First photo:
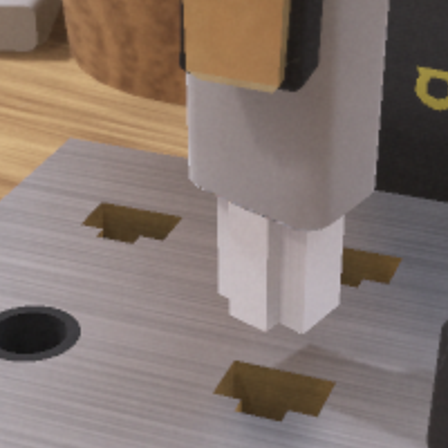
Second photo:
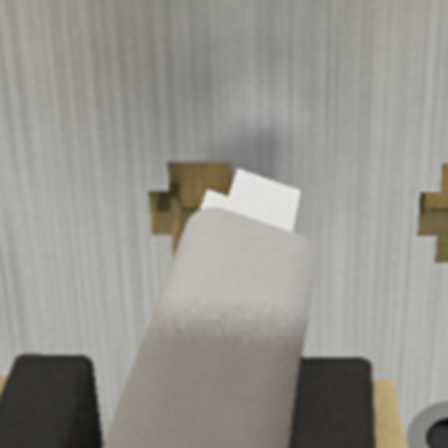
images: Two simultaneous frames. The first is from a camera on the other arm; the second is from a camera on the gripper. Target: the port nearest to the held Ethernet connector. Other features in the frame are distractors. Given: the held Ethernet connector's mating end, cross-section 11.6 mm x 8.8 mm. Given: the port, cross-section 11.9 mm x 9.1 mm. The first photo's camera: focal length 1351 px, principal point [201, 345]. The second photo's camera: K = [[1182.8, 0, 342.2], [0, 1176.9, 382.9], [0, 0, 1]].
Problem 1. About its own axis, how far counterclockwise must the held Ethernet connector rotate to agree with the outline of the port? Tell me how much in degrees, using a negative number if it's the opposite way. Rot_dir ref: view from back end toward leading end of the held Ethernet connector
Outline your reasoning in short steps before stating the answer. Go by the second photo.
Across its leading end, its midline runs from [211, 213] to [292, 241]
Matched to the port, that would run from [209, 225] to [294, 229]
So it's rolled about 18° clockwise
Answer: 18
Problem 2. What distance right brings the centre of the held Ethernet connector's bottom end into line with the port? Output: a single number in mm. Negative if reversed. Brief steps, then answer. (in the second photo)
Leading end at [252, 227], port at [201, 213]
Gap along the axis ≈ 7.5 mm
Pushed straight in, it lands at [253, 198]
Its miss has a component of 50.4 px right
Scale that way ≈ 9.24 px/mm
Offset = 50.4 / 9.24 = 5.5 mm
Answer: -5.5
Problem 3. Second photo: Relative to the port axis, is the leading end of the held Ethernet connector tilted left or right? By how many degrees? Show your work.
Leading end at [252, 227]
30 mm back along its center line: [209, 386]
If it were straight, that would be at [246, 381]
The difference has a component of 36.8 px left
At about 12.26 px/mm, that's 36.8 / 12.26 = 3.0 mm
Its back end leans asin(3.0 / 30) = 6° that way, so its leading end points right
Answer: Right, 6 deg
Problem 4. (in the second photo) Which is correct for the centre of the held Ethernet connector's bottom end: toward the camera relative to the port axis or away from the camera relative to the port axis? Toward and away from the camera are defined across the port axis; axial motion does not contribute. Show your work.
The second photo: leading end at [252, 227], port at [201, 213]
The first photo: leading end at [278, 300], port at [274, 387]
Let g be the gap along the axis, d the offset away from the second photo's camera, and s the offset to the right in the second photo
s ≈ 5.5 mm
In the second photo it looks 0.7 mm out along the axis: 0.41 g + 0.91 d - 0.05 s = 0.7
In the first photo it looks 9.6 mm out along the axis: 0.82 g - 0.23 d + 0.53 s = 9.6
Solving: g = 7.5 mm, d = -2.3 mm
Answer: Toward
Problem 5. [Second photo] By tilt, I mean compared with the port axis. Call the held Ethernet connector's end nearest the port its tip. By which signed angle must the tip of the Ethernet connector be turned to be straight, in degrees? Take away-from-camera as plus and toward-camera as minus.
+2°
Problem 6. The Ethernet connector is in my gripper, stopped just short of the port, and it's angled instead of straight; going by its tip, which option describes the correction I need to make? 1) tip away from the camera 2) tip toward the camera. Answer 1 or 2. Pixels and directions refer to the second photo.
1
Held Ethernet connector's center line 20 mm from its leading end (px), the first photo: [281, 142]
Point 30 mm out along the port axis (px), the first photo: [284, 135]
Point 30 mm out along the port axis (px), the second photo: [184, 352]
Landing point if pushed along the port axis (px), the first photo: [276, 357]
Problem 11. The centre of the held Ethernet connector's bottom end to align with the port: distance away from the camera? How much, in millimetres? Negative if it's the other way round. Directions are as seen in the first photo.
-5.9
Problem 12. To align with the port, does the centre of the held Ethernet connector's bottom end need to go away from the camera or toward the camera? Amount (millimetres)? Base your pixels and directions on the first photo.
Toward, 5.9 mm
